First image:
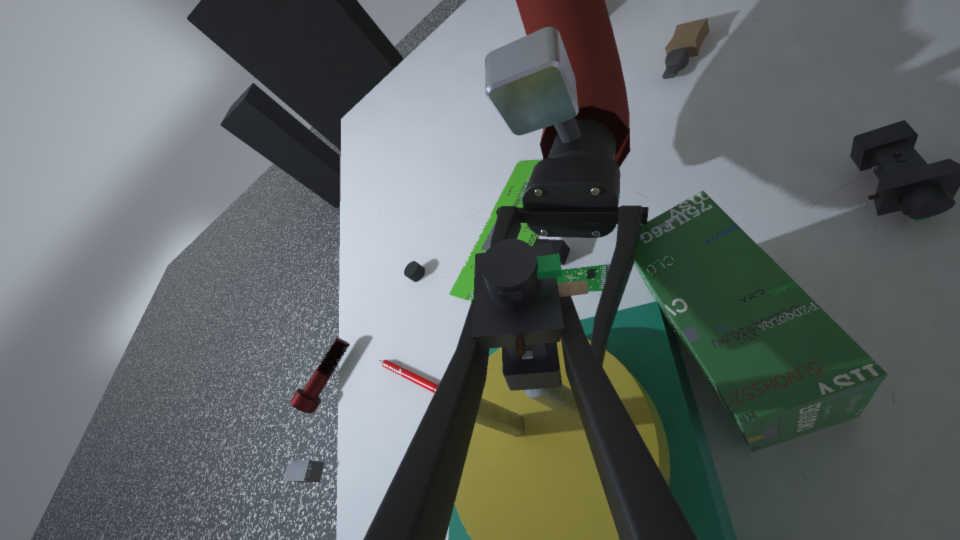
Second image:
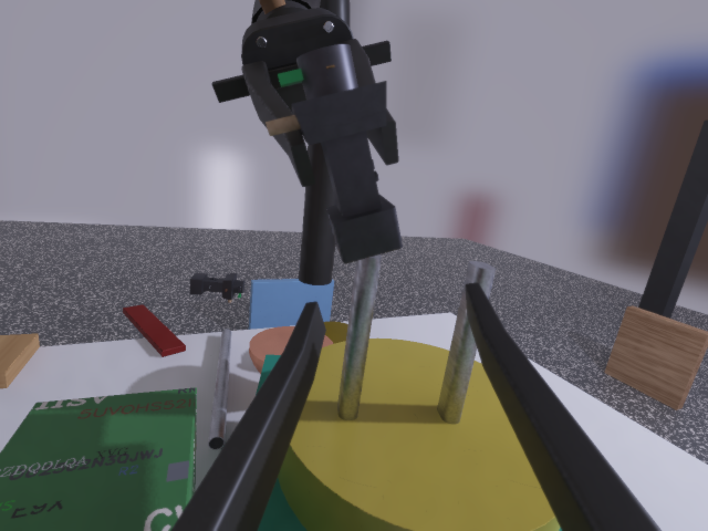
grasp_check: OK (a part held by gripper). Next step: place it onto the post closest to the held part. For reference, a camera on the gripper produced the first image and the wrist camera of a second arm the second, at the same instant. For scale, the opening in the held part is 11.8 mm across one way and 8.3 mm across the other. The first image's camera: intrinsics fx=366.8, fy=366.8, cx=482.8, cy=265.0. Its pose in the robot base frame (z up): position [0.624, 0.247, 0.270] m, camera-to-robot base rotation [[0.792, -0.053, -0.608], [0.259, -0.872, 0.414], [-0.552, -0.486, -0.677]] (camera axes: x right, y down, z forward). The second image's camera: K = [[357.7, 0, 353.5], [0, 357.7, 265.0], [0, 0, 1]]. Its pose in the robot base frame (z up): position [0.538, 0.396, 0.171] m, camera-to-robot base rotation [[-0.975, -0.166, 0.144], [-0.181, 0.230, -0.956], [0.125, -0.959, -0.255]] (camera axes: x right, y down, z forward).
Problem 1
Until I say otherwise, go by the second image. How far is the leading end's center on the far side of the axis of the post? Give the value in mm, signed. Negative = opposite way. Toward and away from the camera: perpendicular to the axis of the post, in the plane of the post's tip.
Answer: -7.1
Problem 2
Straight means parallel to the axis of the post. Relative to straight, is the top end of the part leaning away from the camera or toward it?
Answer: It leans 10.4 degrees toward the camera.
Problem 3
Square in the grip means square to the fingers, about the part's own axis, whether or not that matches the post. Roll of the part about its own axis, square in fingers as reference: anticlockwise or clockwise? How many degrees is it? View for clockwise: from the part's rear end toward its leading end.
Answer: 0.0 degrees
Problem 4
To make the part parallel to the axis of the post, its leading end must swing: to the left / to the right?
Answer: Left
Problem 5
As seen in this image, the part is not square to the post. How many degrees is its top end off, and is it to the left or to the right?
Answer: 19.3 degrees, to the left
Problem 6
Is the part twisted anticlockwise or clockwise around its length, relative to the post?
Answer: Anticlockwise
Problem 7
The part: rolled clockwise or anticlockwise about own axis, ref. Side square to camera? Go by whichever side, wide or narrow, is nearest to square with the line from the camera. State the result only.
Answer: Anticlockwise
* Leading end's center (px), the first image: [533, 360]
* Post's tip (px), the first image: [533, 382]
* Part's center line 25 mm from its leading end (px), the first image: [524, 325]
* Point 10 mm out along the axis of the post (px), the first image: [520, 374]
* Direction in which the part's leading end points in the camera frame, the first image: [0.21, 0.65, 0.73]
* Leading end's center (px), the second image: [366, 245]
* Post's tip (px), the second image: [369, 253]
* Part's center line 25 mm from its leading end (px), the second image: [349, 171]
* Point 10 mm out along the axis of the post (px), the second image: [373, 226]
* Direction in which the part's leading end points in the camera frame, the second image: [0.22, 0.89, 0.39]
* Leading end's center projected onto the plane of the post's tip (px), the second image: [364, 257]
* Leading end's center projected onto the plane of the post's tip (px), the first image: [538, 363]
